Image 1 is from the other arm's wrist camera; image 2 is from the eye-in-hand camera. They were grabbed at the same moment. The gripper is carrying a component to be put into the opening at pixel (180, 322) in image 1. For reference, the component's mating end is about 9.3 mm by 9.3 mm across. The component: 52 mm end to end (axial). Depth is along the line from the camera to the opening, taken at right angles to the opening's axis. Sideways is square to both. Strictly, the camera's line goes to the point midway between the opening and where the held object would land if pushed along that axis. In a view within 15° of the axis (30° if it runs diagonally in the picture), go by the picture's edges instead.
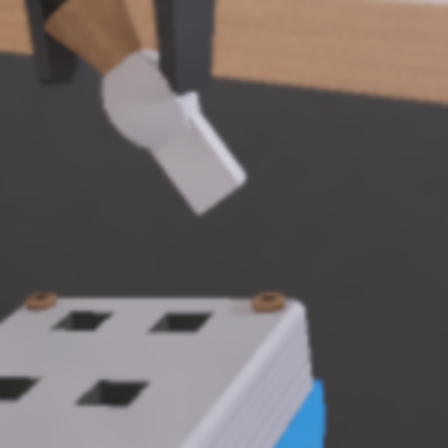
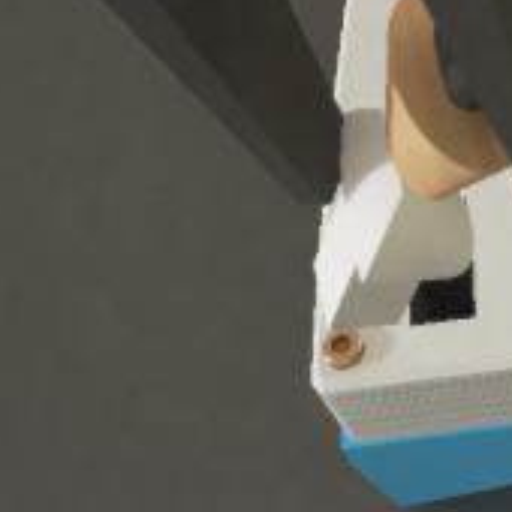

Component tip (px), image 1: (222, 196)
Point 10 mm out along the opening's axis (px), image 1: (173, 270)
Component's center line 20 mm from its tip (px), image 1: (157, 106)
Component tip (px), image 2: (355, 296)
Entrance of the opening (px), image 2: (441, 292)
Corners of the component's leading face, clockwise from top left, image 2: (315, 268), (380, 264), (395, 325), (328, 329)
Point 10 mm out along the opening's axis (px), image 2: (424, 253)
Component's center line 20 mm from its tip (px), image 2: (397, 202)
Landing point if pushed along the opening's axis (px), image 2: (398, 372)
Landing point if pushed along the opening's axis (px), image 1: (235, 298)

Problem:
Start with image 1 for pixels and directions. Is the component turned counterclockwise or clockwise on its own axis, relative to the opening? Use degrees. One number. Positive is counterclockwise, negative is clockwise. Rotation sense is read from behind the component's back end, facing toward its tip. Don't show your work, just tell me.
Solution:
14.6

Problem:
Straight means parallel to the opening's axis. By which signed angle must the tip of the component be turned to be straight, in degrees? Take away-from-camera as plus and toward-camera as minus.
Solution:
+12.8°

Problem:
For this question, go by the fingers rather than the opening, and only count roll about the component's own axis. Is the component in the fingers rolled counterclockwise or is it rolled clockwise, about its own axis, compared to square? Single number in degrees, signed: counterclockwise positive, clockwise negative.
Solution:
34.6

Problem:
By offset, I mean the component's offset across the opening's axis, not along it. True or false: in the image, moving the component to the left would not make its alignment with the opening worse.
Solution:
True

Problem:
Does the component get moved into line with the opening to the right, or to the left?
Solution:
left

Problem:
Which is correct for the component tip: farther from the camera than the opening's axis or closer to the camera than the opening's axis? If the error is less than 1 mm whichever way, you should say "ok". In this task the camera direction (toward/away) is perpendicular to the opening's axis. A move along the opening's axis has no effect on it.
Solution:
Farther

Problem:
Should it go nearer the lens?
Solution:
Yes

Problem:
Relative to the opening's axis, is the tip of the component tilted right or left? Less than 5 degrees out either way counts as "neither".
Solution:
Right

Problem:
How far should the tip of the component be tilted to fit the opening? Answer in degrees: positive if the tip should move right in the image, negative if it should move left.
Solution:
-28.5°
